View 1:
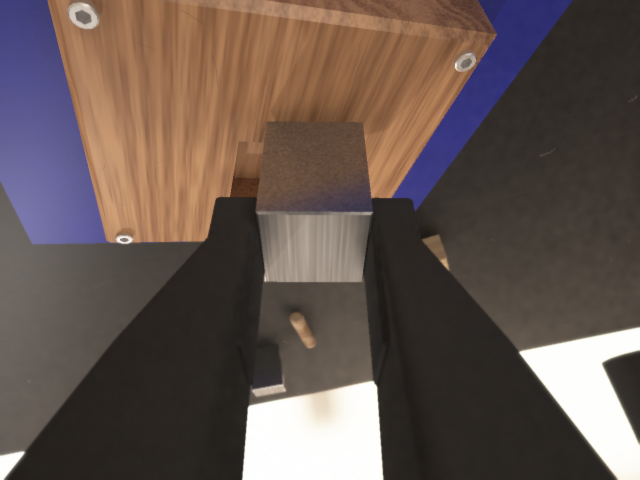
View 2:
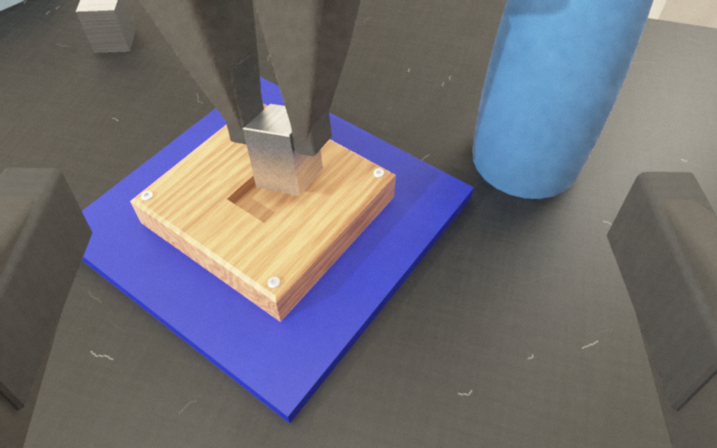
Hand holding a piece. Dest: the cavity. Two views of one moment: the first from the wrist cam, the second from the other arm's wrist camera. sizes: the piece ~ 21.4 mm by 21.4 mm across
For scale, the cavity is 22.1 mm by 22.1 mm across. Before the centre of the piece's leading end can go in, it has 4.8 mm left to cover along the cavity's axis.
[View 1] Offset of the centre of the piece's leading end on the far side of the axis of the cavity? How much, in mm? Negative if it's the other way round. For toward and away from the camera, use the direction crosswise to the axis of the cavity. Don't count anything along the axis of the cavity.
-9
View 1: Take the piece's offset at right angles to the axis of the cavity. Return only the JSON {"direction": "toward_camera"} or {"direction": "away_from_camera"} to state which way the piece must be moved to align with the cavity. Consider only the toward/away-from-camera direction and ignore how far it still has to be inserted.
{"direction": "away_from_camera"}
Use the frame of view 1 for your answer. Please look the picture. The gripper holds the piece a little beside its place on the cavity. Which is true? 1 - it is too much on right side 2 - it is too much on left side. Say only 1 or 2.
1
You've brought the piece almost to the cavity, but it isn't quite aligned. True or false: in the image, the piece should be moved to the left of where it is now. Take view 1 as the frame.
True
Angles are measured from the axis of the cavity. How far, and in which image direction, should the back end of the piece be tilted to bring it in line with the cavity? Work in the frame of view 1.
8.6° to the right
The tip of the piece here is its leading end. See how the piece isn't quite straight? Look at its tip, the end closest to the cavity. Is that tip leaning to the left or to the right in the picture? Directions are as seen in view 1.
Right
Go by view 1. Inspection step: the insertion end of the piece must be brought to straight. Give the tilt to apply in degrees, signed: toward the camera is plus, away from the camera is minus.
12.5°
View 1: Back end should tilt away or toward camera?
away
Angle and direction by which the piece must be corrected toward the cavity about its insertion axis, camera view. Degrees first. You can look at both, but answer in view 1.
13.2° clockwise
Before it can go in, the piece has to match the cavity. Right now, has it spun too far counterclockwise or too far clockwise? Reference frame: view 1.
counterclockwise
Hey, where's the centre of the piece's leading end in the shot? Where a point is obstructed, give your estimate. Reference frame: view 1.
(314, 158)
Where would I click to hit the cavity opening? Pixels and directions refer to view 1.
(276, 172)
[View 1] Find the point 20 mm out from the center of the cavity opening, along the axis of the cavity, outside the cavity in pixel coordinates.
(286, 237)
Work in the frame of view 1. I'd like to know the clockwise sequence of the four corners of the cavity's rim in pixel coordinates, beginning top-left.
(238, 141), (327, 145), (307, 198), (229, 197)
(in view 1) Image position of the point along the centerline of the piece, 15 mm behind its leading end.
(314, 202)
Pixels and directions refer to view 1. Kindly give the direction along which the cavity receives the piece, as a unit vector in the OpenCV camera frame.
[-0.17, -0.86, 0.49]
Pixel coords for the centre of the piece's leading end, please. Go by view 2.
(290, 178)
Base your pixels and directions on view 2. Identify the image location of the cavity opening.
(262, 194)
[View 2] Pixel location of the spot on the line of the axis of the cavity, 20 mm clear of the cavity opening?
(255, 163)
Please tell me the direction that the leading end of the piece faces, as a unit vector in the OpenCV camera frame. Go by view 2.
[0.08, 0.78, 0.63]
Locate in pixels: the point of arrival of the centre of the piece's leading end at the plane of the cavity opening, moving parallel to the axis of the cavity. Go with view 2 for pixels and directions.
(291, 185)
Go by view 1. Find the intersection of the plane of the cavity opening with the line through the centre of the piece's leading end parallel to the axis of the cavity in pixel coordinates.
(311, 143)
